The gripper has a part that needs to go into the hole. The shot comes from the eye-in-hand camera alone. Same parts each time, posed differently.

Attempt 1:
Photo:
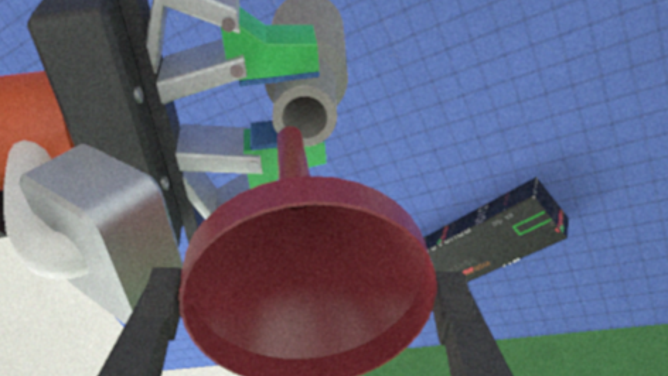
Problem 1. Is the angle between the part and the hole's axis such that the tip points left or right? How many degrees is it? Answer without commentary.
left, 5.2°

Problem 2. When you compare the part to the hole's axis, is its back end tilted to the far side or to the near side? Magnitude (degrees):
far side, 0.2°

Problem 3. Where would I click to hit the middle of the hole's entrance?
(304, 117)

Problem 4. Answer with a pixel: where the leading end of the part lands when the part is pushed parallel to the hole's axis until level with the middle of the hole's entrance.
(290, 128)

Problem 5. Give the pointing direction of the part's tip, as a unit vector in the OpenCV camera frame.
[-0.08, -0.70, 0.71]

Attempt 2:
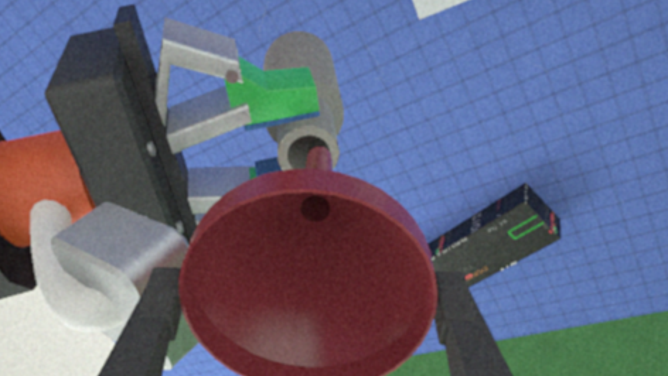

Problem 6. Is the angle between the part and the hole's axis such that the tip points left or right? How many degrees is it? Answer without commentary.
right, 5.8°

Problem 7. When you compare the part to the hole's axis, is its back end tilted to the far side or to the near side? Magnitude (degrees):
near side, 5.6°

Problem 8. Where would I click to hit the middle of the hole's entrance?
(308, 155)

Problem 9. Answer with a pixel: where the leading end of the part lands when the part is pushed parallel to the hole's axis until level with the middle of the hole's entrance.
(318, 148)

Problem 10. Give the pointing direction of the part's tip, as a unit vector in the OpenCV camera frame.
[0.06, -0.62, 0.78]

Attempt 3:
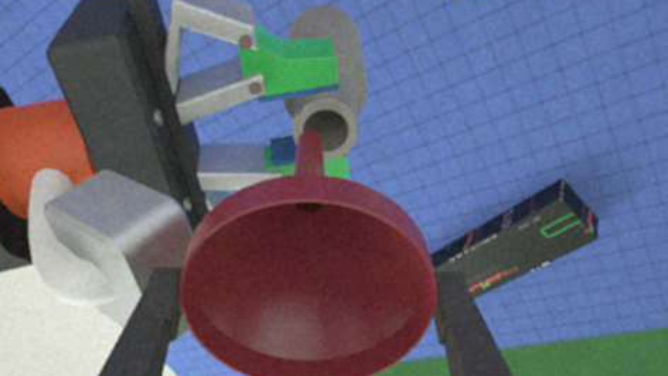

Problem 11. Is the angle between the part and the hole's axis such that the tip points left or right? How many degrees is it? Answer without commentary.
0.0°

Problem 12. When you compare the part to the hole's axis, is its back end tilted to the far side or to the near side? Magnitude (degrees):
0.0°

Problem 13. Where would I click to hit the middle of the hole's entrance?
(325, 131)

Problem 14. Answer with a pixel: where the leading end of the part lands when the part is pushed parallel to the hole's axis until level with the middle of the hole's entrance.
(310, 141)

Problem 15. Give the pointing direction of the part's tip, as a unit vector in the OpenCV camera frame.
[0.01, -0.68, 0.73]

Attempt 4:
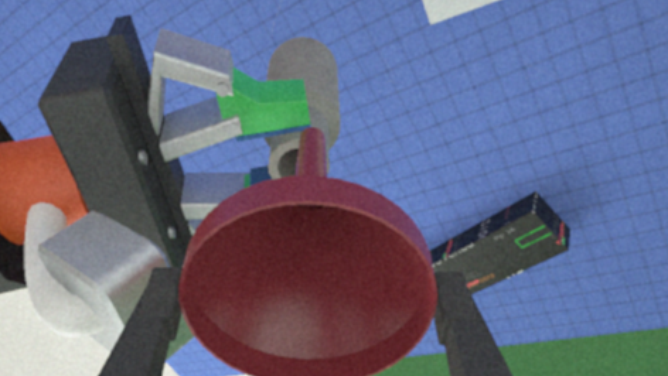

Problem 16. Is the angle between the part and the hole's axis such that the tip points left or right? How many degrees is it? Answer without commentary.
right, 0.6°

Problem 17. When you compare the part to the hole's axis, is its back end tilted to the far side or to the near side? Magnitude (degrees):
near side, 0.7°

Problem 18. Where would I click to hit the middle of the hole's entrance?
(299, 167)

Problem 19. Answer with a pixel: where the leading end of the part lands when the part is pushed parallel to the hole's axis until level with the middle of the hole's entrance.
(312, 130)

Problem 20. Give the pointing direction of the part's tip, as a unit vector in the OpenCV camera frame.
[0.02, -0.69, 0.72]

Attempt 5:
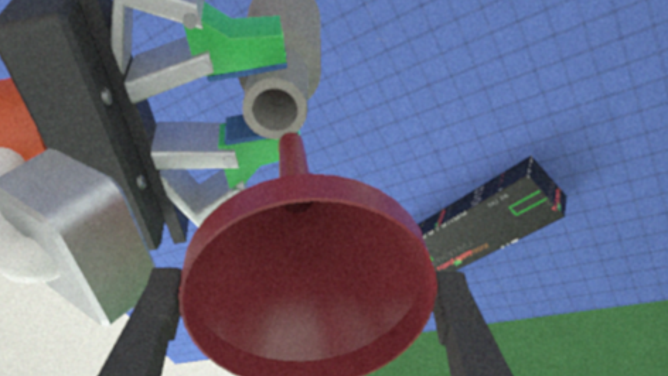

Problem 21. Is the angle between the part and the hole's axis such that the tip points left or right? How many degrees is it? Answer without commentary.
left, 4.6°

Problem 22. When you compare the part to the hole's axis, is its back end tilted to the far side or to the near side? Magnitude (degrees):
near side, 3.1°

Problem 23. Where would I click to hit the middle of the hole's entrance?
(274, 110)

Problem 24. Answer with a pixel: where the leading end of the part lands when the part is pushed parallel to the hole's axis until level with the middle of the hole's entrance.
(291, 132)

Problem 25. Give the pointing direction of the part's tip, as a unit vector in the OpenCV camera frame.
[-0.07, -0.67, 0.73]

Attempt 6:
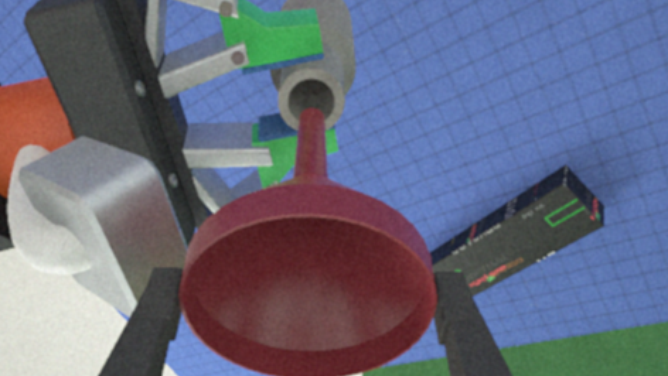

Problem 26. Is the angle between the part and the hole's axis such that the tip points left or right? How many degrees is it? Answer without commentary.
left, 0.5°

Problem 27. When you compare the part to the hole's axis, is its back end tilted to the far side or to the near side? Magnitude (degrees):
far side, 8.5°

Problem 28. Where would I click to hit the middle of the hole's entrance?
(311, 102)

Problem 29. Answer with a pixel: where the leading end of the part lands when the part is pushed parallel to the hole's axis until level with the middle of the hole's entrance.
(312, 115)

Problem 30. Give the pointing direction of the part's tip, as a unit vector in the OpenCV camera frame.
[0.02, -0.76, 0.65]

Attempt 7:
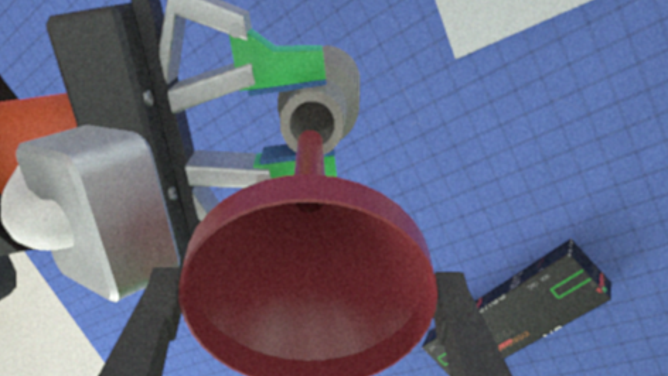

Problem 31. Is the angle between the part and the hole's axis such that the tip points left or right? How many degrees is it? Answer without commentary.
left, 4.1°

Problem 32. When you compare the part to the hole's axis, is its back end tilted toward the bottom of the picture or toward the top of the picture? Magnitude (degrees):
down, 13.2°

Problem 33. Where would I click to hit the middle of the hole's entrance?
(312, 124)

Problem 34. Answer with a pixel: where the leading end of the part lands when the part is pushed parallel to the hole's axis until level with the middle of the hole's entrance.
(310, 139)

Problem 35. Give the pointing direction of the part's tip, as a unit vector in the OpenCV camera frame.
[0.01, -0.68, 0.73]
